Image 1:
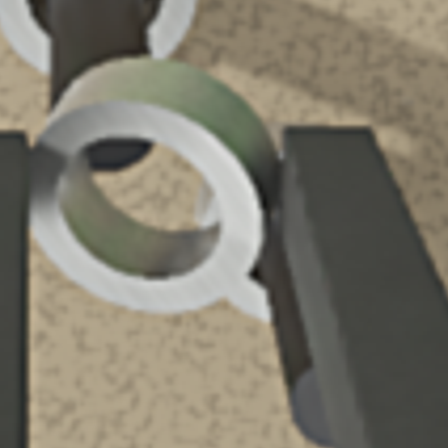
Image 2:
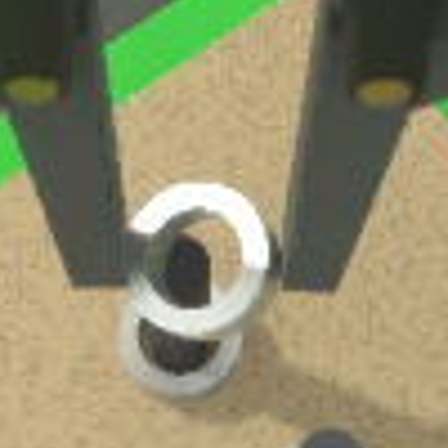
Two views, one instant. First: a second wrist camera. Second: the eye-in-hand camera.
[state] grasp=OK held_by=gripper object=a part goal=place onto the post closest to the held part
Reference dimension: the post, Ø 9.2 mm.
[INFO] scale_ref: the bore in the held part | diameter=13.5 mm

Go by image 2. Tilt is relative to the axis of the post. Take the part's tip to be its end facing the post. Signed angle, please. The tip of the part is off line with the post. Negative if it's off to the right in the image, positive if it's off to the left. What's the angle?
-20°

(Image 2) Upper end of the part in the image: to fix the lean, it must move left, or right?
right

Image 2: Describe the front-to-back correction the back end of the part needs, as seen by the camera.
Leaning away from the camera

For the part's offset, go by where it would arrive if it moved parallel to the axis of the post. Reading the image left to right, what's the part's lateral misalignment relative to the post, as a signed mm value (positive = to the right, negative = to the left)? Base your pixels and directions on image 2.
+5 mm

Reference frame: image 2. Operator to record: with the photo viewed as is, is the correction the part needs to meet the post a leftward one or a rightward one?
Leftward

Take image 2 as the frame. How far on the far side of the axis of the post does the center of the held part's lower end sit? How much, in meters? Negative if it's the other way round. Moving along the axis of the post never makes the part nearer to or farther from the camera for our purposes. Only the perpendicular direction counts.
-0.002

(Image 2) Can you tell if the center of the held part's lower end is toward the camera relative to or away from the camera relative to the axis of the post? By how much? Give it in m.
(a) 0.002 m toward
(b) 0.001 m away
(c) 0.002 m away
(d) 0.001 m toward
a
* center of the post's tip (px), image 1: (105, 123)
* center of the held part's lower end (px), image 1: (165, 160)
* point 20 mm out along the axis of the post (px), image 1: (113, 231)
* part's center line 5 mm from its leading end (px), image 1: (147, 193)
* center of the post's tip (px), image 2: (176, 264)
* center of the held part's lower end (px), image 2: (211, 268)
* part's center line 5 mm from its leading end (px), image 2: (199, 261)
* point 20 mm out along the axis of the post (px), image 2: (174, 208)
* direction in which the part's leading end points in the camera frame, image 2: [0.38, 0.18, 0.91]
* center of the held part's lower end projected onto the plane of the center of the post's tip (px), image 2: (211, 277)
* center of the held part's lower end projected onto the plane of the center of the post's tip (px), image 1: (162, 142)

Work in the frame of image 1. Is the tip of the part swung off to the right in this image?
Yes.

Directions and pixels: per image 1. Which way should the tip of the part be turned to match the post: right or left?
Left
